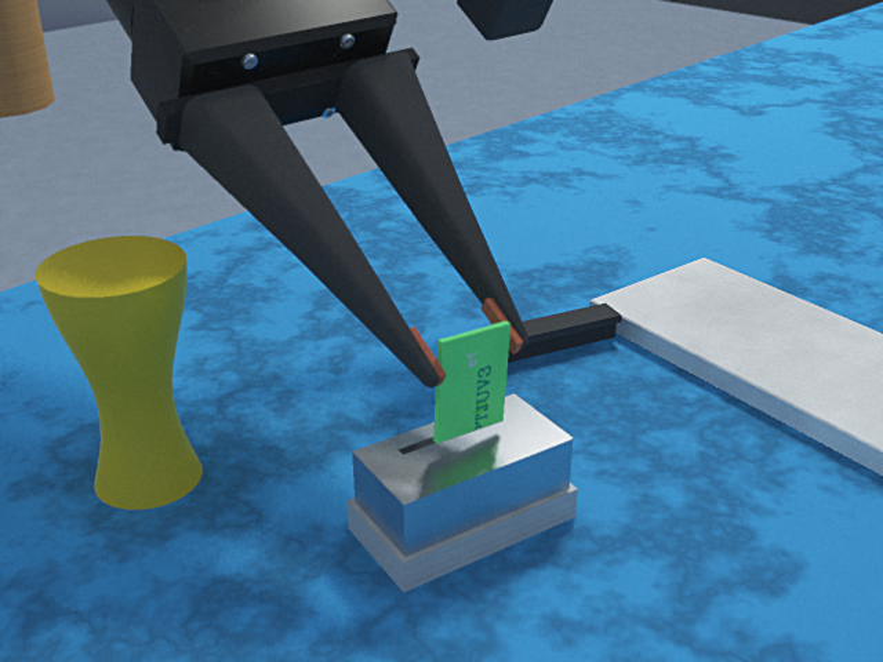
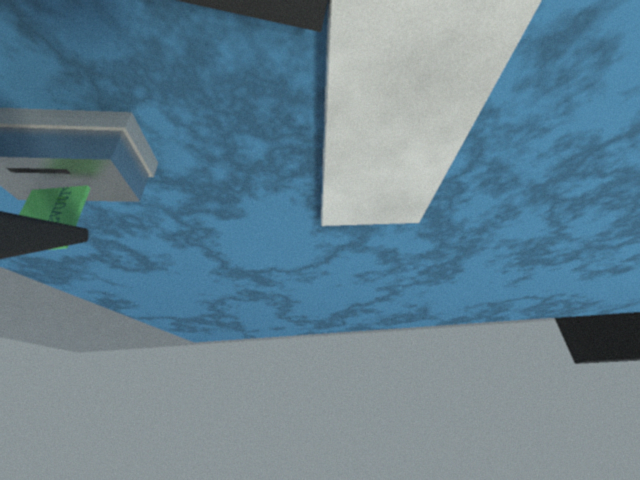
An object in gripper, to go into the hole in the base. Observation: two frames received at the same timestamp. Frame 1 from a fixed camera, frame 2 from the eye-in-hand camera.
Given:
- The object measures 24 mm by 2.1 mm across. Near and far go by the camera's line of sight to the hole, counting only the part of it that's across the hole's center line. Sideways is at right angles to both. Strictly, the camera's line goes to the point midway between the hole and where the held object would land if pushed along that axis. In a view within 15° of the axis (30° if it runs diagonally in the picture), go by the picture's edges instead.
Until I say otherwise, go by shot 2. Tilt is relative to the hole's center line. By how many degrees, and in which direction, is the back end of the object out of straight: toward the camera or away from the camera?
4°, toward the camera
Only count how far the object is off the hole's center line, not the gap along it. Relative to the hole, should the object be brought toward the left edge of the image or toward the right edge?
It should be brought toward the left edge.
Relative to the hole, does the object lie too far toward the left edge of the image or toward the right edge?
It lies too far toward the right edge.
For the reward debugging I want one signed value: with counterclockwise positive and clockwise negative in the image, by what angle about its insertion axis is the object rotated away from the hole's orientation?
4°
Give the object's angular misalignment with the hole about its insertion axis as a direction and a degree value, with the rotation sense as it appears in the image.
anticlockwise 4 deg
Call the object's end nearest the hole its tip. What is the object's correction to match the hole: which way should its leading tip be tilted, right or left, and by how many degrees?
Right, 2 degrees
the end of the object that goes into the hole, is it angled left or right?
left
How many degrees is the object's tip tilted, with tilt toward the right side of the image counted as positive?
-2°
